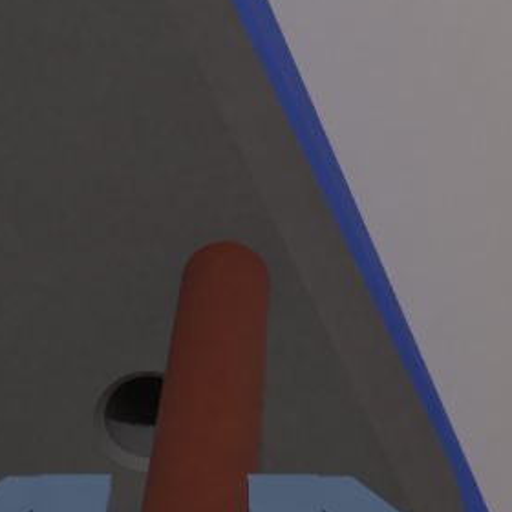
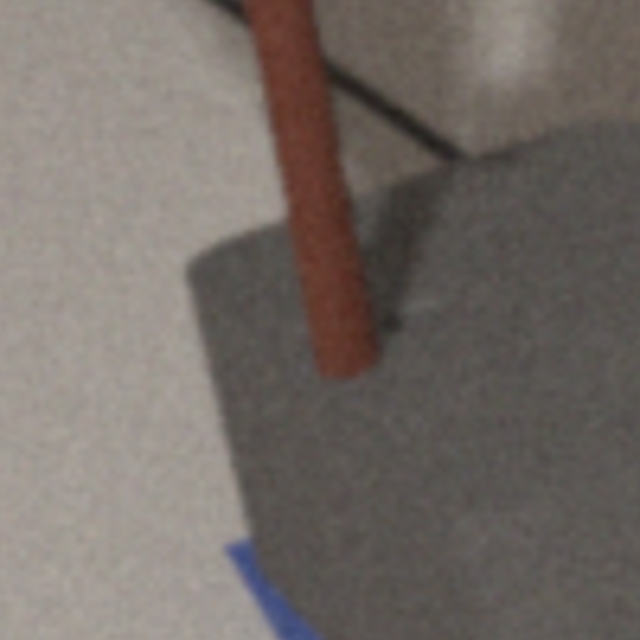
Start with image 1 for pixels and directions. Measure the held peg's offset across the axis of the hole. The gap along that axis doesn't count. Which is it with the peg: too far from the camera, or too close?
Too close to the camera, 11 mm.
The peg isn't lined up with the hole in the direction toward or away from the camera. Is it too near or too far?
Too near
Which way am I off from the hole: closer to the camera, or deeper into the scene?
Closer to the camera.
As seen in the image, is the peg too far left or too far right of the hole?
Too far right
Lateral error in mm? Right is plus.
5 mm
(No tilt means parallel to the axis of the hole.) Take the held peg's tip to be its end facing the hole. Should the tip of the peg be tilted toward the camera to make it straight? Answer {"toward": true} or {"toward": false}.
{"toward": true}
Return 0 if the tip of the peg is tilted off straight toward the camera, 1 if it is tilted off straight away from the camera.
1
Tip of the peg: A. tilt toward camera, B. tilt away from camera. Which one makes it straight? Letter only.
A
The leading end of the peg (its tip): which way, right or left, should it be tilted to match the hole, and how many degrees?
Left, 3°
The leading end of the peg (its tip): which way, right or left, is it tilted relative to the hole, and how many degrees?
Right, 3°
